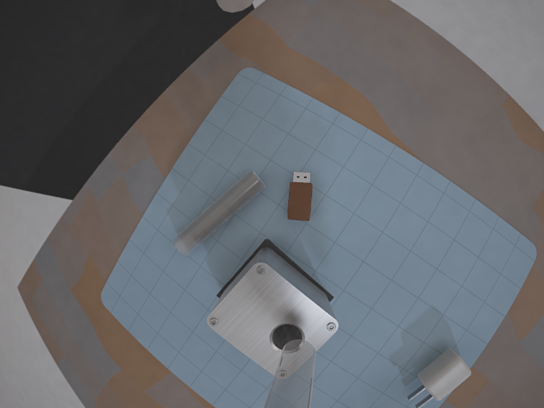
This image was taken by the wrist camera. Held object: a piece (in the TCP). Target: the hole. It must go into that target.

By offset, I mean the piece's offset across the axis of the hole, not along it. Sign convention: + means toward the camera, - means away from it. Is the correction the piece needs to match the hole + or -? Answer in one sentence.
The correction is -.
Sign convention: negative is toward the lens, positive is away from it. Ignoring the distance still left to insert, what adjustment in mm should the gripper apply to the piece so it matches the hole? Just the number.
3.8
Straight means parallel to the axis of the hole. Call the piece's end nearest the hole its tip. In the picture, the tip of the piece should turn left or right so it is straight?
left
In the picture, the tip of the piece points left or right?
right
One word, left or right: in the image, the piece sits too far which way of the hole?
right
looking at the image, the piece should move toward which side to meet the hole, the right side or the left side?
the left side
